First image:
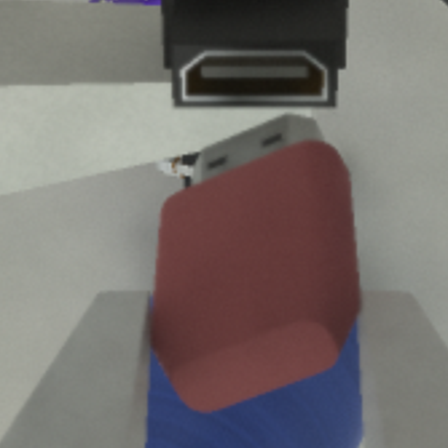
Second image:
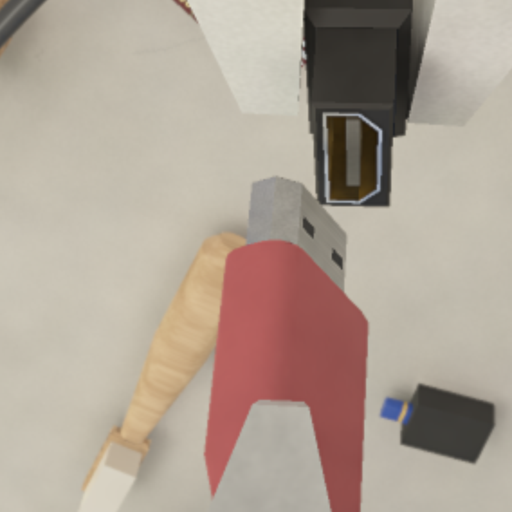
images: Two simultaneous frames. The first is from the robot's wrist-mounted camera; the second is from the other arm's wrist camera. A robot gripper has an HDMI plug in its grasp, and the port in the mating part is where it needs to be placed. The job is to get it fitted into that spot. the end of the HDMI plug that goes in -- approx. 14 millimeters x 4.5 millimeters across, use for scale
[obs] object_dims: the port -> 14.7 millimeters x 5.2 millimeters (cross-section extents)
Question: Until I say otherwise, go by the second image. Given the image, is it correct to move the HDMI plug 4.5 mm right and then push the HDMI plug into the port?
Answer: Not yet. Twist the HDMI plug 26° clockwise, as seen from its tail end. Then make that move, and guide it straight in.
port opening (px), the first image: (254,76)
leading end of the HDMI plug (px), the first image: (254,146)
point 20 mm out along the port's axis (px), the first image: (254,180)
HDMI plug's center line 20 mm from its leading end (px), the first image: (254,260)
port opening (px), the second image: (352,160)
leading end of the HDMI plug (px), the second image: (305,212)
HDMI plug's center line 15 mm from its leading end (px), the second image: (296,342)
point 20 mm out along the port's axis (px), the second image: (343,329)
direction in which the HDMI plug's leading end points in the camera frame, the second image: [0.08, -0.87, 0.49]
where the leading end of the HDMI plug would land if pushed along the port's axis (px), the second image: (309,159)
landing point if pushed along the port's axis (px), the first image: (254,112)

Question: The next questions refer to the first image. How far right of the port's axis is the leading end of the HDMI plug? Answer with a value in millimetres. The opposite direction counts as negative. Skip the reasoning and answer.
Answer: 0.0
